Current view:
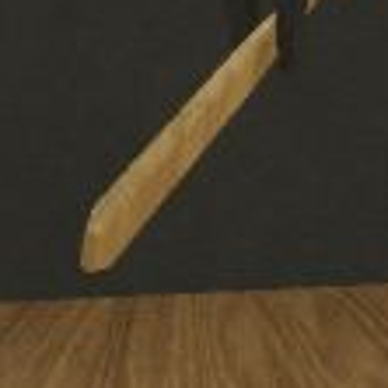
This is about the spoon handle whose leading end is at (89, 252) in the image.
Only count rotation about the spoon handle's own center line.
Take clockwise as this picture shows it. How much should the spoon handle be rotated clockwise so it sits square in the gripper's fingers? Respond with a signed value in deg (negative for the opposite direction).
-23.9

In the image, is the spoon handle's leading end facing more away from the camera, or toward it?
toward
